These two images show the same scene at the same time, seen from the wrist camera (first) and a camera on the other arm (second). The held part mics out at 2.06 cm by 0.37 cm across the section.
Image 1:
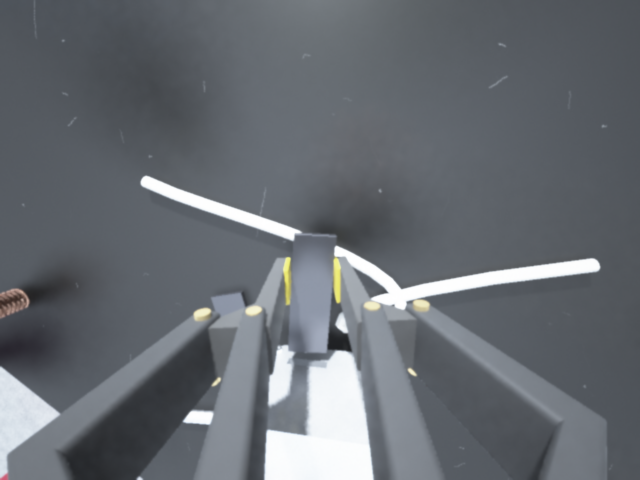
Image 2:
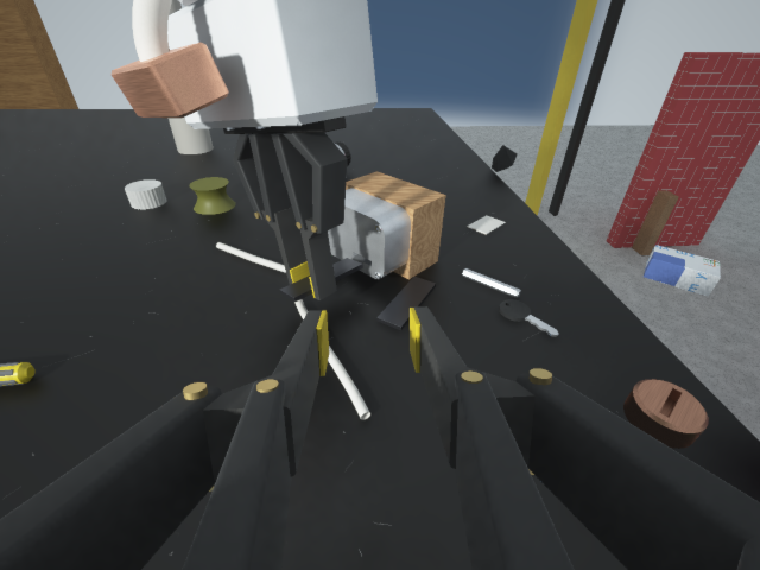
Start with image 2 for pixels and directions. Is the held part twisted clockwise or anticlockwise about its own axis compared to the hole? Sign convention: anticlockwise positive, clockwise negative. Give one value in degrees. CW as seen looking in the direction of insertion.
10
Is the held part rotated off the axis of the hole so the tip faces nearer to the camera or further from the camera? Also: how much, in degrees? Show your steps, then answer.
If it were straight, the held part would be seen about 55° from end-on
It's seen about 58° from end-on
Its tail end leans 58 - 55 = 3° further from the camera, so its tip points nearer to the camera
=> Nearer, 3°
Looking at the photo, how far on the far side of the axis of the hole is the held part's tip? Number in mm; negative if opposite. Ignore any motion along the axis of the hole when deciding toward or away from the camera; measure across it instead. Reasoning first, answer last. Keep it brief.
Image 2: tip at [355, 262], hole at [362, 258]
Image 1: tip at [307, 350], hole at [307, 362]
Let g be the gap along the axis, d the offset away from image 2's camera, and s the offset downward in image 2
s ≈ 0.0 mm
In image 2 it looks 6.5 mm out along the axis: 0.81 g + 0.59 d = 6.5
In image 1 it looks 0.0 mm across the axis (right is positive): 0.87 d - 0.5 s = 0.0
Solving: g = 8.0 mm, d = 0.0 mm
=> 0.0
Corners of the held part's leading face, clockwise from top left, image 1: [288, 347], [326, 348], [326, 353], [287, 351]
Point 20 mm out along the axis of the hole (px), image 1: [307, 330]
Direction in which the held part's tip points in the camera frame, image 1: [-0.07, 0.97, 0.24]
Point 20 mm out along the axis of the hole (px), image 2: [344, 268]
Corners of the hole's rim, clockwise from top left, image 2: [353, 251], [371, 261], [371, 266], [353, 256]
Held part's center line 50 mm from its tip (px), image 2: [304, 287]
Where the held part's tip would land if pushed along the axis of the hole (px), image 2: [362, 258]
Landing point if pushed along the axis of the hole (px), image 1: [307, 362]
